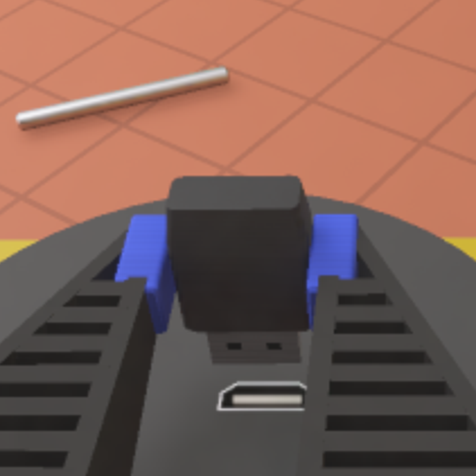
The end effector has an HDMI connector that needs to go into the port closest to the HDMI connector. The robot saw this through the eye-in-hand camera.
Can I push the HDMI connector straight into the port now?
Yes. It's lined up and straight, so push it straight in.
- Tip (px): (258, 354)
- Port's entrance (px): (266, 396)
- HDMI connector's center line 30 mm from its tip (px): (236, 208)
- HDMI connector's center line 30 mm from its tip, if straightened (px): (236, 208)
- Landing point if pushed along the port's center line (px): (264, 396)
